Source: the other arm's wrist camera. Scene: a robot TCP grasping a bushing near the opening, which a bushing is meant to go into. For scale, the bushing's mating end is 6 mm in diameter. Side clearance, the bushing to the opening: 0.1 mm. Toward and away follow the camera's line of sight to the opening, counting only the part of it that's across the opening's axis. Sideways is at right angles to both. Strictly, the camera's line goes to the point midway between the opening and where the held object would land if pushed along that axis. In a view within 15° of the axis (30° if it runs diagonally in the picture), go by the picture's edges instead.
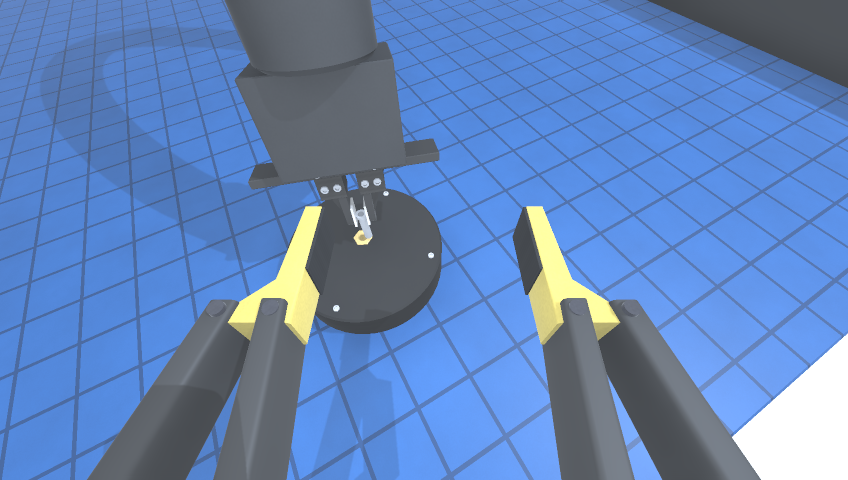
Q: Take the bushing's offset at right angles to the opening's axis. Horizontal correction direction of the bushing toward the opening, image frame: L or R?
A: L

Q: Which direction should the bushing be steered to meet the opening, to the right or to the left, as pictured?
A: It should be steered to the left.

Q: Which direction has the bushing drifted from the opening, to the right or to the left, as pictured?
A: It has drifted to the right.
